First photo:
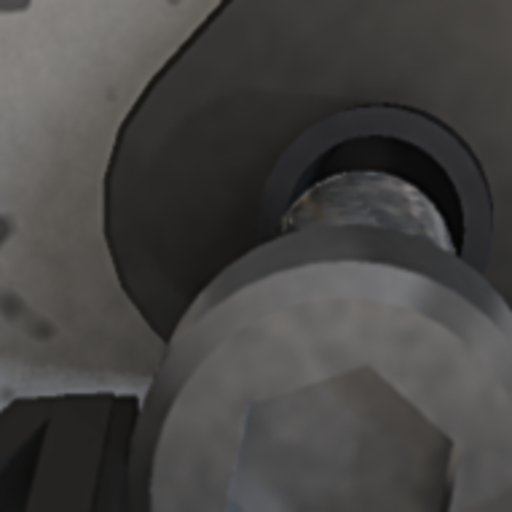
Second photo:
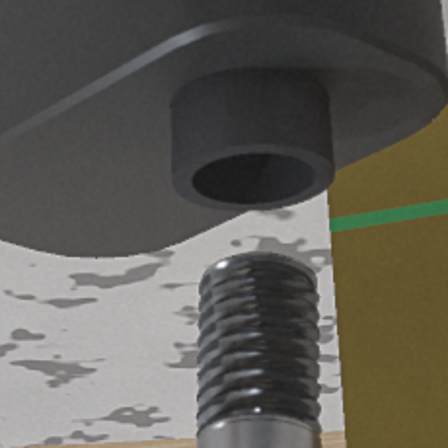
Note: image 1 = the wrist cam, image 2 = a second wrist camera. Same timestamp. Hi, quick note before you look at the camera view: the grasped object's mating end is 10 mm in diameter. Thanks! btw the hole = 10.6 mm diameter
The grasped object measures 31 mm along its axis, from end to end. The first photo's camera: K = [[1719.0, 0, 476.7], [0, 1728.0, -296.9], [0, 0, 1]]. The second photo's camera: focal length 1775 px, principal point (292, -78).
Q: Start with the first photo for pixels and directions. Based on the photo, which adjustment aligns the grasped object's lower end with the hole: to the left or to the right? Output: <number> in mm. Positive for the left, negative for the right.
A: 0.0
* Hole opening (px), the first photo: (374, 228)
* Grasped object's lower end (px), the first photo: (362, 261)
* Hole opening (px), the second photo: (253, 179)
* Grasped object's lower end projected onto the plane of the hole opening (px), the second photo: (253, 175)
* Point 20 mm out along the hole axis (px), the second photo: (265, 412)
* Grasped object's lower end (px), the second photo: (259, 280)
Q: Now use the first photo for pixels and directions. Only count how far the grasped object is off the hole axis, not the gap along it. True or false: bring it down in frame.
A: False
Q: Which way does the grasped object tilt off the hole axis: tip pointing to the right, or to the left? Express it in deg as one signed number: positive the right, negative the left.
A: -3
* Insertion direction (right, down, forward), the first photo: [0.01, 0.20, 0.98]
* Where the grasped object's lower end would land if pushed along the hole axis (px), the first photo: (374, 243)
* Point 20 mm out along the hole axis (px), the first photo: (344, 268)
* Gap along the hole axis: 9.3 mm
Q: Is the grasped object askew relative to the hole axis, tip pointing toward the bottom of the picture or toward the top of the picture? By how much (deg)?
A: Up, 8°
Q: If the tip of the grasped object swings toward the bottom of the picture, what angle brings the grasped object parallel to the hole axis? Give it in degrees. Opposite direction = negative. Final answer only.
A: 8
